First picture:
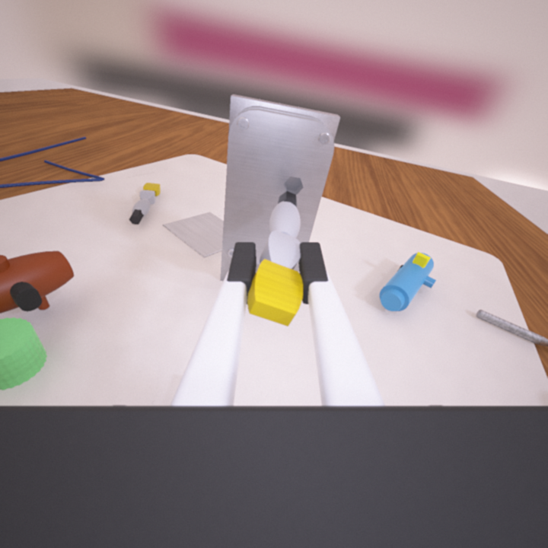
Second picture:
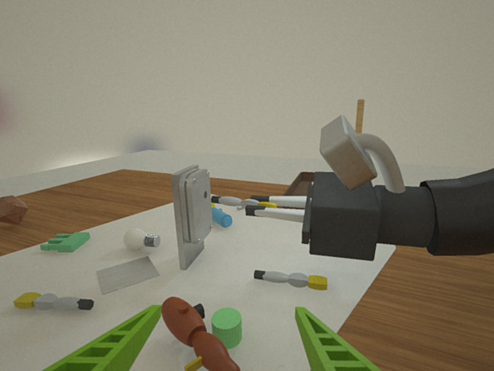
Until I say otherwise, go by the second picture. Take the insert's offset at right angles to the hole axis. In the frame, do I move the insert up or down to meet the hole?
up

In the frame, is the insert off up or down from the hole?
down

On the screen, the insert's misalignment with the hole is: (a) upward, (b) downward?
(b) downward

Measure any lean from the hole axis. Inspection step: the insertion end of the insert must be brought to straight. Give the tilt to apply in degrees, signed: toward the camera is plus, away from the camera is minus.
4°

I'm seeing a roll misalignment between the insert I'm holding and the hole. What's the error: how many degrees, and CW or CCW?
12° CW

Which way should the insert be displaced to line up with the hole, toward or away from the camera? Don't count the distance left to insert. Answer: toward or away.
away

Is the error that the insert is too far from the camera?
No

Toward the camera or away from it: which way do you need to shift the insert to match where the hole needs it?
Away

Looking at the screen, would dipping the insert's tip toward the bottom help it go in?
Yes

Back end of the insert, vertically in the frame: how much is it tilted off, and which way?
3°, down
